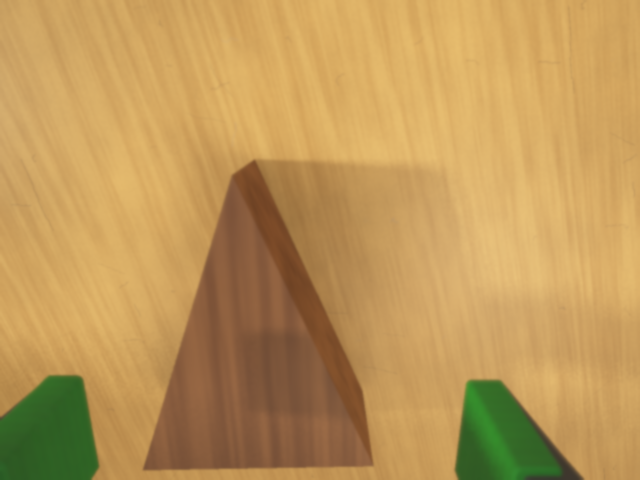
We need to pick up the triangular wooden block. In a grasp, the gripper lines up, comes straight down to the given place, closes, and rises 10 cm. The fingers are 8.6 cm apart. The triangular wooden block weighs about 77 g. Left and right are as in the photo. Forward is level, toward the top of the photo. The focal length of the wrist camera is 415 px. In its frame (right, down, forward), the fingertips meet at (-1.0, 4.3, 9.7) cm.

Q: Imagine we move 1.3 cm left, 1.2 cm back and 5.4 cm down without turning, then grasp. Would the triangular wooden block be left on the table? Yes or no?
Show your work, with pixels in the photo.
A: Open fingertips: (141, 344) and (375, 346)
Their height above the table: 0.8 cm
Way in: clear.
The fingers overlap it by 3.0 cm from their tips.
Width at the pads: 6.2 cm
Once gripped, the pads press on it about 20° from head-on.
Weight: about 77 g
Center of mass: (259, 350), 0.5 cm horizontally from the middle of where it's gripped
The pads can hold that.
Answer: No

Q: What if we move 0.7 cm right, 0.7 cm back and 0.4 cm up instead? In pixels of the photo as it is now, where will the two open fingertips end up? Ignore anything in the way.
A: (120, 458) and (493, 462)

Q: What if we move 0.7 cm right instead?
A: (120, 423) and (487, 427)
